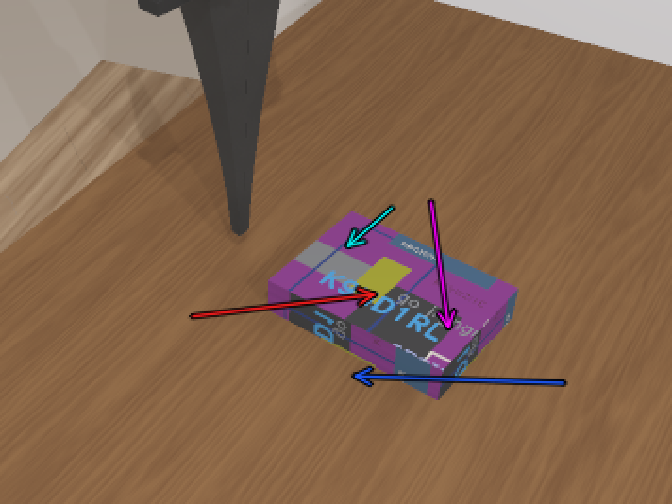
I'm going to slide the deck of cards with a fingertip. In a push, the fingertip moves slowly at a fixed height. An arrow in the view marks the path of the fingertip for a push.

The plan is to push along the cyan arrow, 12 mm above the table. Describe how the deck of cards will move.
It slides, and turns counterclockwise by about 15° (seen from above).
